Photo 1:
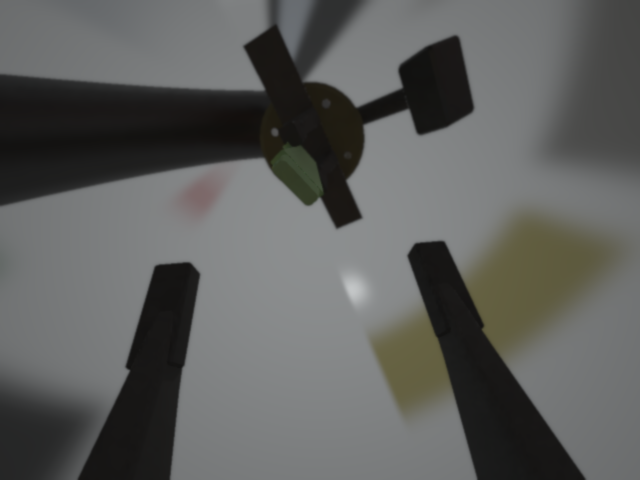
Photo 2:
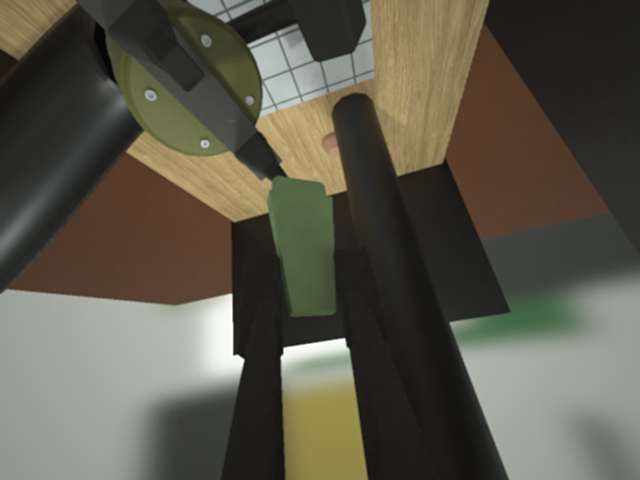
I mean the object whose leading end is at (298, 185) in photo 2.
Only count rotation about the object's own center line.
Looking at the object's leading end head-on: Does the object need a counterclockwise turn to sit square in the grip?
No
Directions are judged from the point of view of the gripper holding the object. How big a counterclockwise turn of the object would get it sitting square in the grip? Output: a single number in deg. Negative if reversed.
15.8
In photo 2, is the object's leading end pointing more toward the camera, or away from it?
Away
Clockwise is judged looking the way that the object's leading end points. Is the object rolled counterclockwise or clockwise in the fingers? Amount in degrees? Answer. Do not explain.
15.8° clockwise
